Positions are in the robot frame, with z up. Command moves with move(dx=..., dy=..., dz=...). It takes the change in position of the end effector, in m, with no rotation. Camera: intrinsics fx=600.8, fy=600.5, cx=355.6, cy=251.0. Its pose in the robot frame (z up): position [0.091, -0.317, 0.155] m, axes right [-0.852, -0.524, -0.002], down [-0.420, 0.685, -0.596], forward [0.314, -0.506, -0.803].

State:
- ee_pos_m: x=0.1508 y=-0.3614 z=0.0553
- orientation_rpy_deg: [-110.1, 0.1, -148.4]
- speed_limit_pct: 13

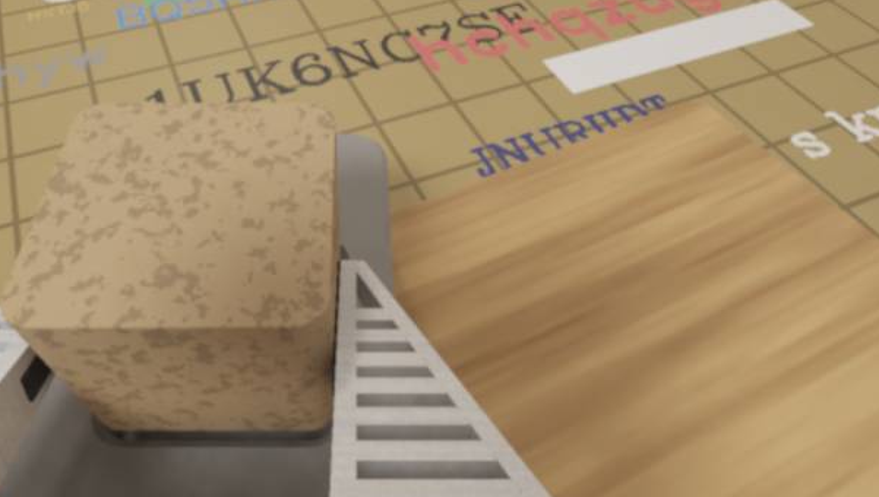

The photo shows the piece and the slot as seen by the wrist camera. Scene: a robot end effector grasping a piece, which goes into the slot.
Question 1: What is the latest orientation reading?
[-110.1, 0.1, -148.4]
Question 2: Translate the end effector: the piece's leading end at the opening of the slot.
move(dx=0.0000, dy=0.0000, dz=-0.0027)
